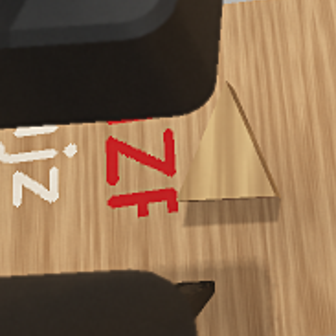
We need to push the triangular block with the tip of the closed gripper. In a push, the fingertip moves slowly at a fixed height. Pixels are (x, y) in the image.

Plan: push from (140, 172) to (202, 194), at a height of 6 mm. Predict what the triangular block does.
It slides, and turns counterclockwise by about 25° (seen from above).
